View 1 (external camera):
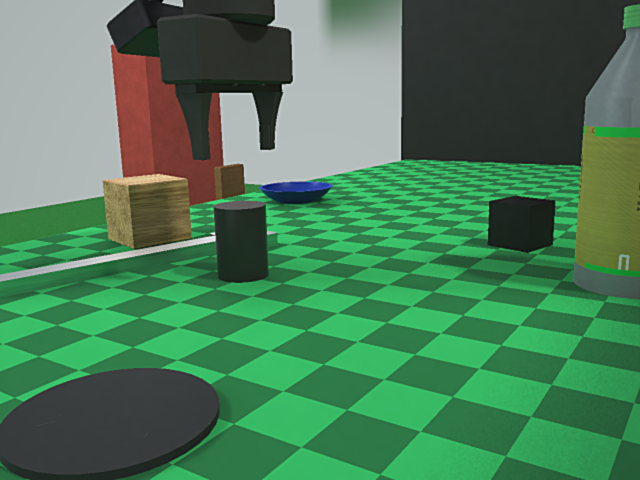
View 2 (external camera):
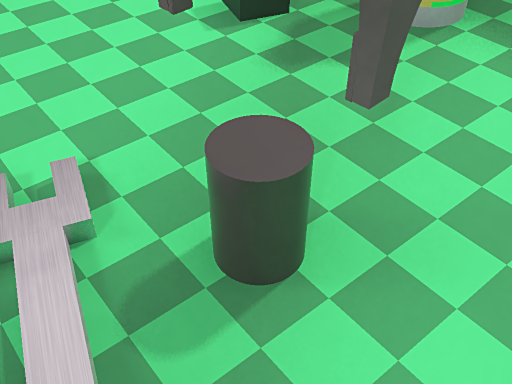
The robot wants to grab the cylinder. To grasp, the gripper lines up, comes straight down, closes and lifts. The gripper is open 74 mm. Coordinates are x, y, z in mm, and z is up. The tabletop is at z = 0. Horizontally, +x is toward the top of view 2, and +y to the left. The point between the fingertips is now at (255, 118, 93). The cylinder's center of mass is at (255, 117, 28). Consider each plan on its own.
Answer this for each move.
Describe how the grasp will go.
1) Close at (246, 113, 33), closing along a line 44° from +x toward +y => It's held firmly, and lifts cleanly.
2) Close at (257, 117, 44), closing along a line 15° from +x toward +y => It's held firmly, and lifts cleanly.
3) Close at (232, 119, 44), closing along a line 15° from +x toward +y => A finger hits the cylinder on the way in.
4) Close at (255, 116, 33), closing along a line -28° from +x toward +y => It's held firmly, and lifts cleanly.
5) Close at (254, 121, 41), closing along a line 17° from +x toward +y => It's held firmly, and lifts cleanly.
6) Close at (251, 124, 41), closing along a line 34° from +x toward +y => It's held firmly, and lifts cleanly.
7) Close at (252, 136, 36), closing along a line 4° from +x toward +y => It slips out as the fingers close.
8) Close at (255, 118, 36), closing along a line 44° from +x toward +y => It's held firmly, and lifts cleanly.
